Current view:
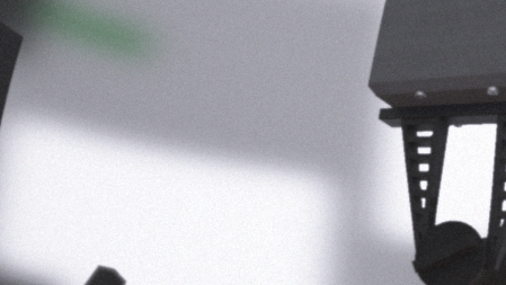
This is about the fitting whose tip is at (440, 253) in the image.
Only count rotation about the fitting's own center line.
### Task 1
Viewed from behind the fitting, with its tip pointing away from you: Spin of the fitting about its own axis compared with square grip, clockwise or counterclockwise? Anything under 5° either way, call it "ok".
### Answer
Clockwise

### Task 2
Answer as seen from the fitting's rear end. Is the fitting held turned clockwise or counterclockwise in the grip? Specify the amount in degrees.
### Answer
Clockwise, 28°

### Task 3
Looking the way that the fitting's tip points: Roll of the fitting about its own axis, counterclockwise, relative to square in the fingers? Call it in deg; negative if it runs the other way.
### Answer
-28

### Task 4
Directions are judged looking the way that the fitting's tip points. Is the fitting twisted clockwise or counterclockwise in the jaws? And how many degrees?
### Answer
Clockwise, 28°
